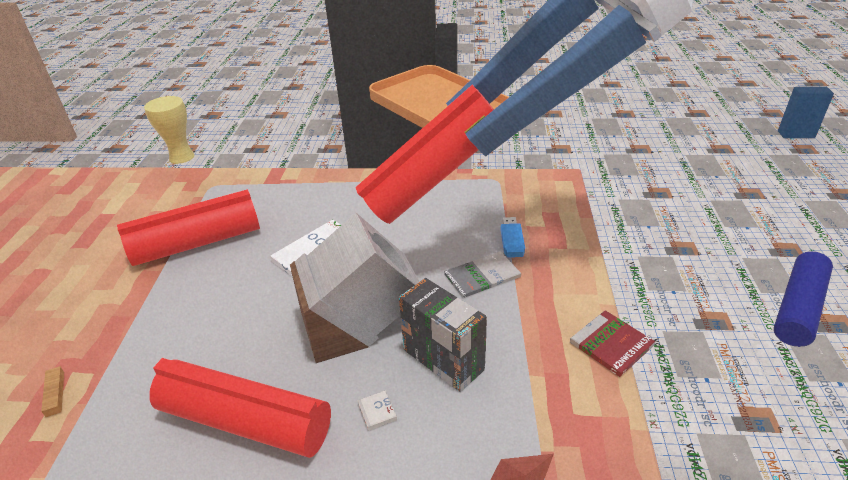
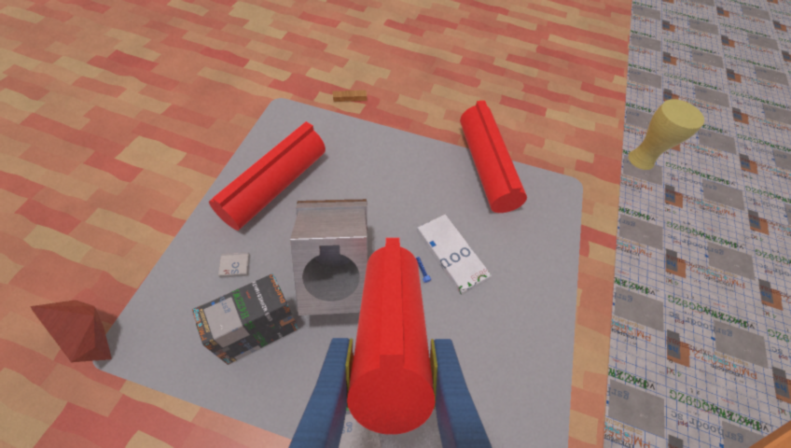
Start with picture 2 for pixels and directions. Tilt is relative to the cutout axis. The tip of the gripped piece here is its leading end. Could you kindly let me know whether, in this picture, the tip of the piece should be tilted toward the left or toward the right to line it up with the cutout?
The tip should be tilted toward the left.

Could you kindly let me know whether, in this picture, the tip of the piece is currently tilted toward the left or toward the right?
The tip is tilted toward the right.

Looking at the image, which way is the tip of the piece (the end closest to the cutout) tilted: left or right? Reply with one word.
right

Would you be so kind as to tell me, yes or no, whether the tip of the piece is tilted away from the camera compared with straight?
Yes

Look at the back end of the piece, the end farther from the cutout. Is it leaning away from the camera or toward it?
Toward it

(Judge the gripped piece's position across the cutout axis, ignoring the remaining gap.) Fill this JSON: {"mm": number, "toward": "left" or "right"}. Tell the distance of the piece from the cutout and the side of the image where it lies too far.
{"mm": 41.2, "toward": "right"}

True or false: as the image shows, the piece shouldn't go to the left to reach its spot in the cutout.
False

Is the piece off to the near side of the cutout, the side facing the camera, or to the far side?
near
